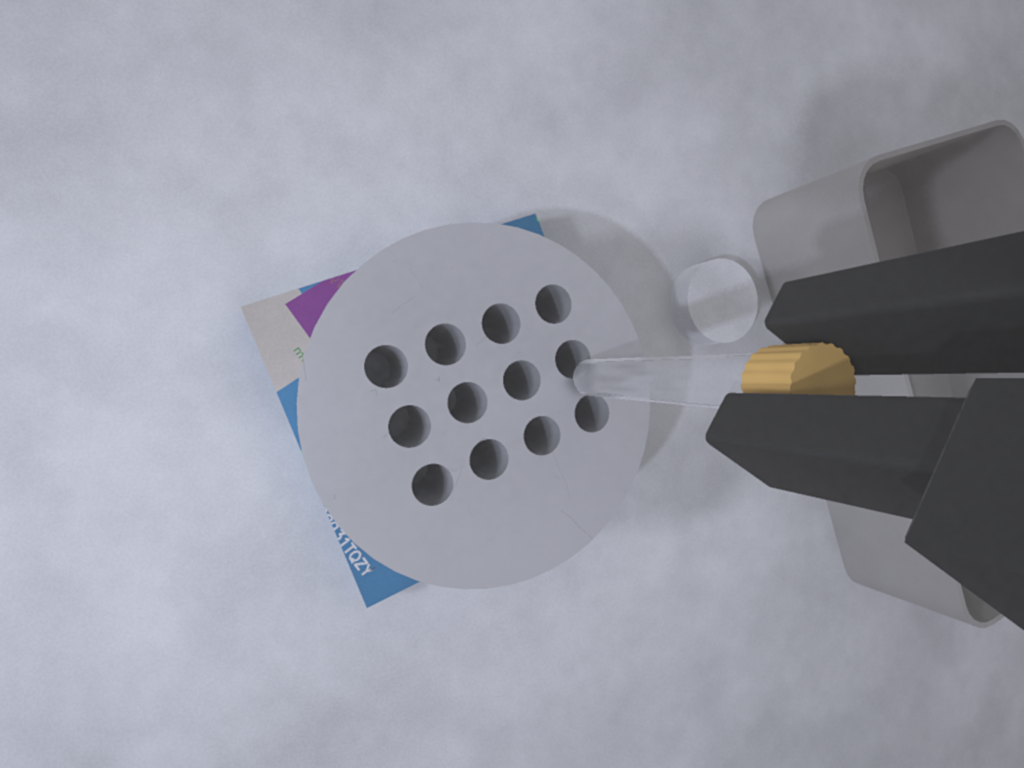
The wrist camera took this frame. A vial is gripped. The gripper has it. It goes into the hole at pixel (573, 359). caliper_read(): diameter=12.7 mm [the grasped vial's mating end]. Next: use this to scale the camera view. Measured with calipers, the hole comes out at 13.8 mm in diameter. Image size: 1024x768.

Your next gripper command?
Move the vial 7 mm toward the top of the picture and 4 mm to the near side. Then push it straight in.
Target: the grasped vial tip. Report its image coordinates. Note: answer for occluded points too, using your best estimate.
[588, 377]
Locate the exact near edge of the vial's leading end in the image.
[573, 378]
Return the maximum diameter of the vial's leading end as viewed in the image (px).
32 px
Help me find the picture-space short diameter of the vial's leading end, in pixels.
29 px
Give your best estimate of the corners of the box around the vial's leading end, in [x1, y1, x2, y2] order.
[573, 361, 603, 393]
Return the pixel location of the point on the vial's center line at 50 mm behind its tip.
[668, 380]
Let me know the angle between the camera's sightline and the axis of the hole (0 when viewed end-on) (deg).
25°
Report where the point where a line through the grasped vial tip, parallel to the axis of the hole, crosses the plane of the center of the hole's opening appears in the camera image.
[584, 377]
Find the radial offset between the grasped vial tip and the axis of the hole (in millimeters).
8 mm
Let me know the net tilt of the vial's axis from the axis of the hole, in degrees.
2°
